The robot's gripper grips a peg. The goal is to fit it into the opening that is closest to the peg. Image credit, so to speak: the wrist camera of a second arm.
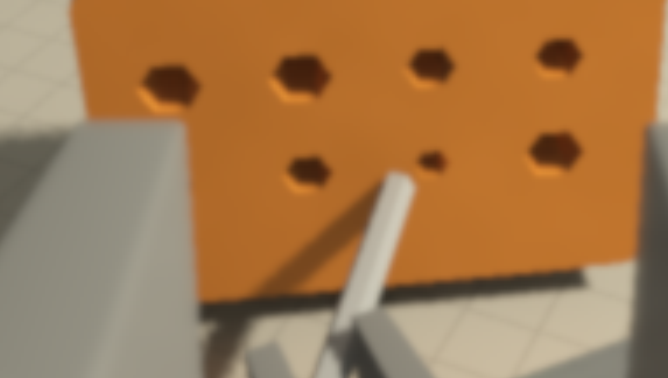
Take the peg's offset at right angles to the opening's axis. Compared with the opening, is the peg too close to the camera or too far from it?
Too far
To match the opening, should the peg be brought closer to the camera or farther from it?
Closer
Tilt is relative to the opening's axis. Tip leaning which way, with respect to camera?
Away from the camera.
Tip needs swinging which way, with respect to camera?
Toward the camera.
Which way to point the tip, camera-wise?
Toward the camera.
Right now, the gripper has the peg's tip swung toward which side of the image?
Right
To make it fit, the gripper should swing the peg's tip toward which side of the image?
Left
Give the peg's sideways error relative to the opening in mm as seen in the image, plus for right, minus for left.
-8.5 mm
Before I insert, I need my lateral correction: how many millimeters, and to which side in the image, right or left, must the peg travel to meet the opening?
8.5 mm, right
